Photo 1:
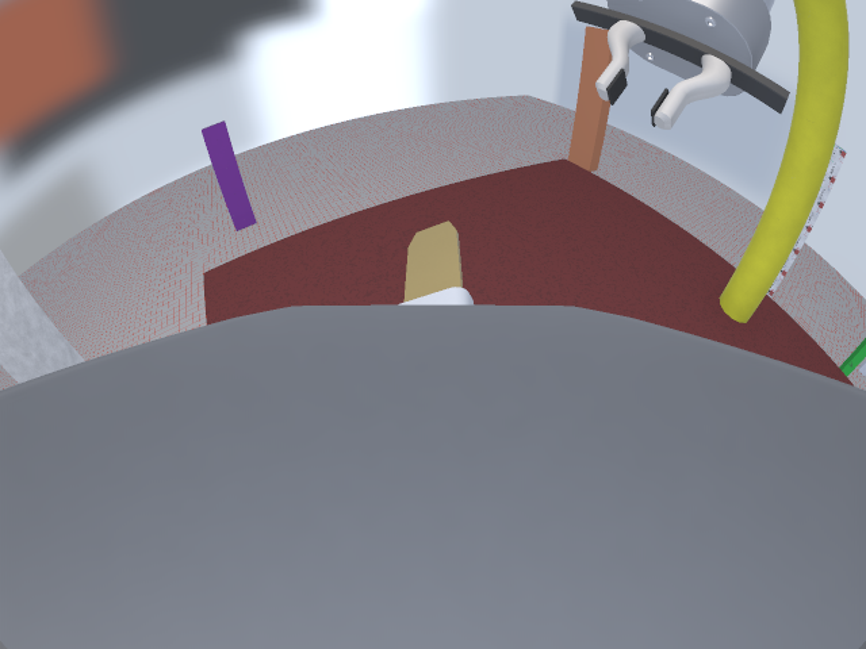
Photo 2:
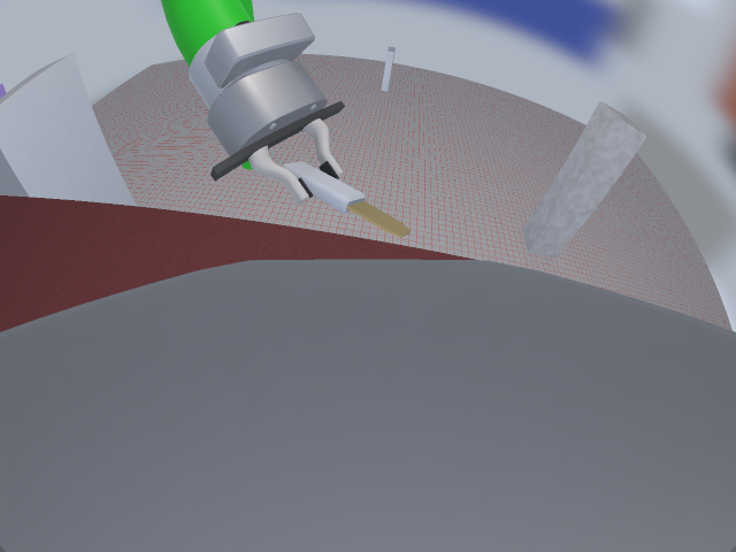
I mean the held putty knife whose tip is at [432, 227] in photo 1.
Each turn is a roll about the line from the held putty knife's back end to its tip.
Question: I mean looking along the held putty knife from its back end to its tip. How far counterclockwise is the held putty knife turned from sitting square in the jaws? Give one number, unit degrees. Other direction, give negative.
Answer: 24
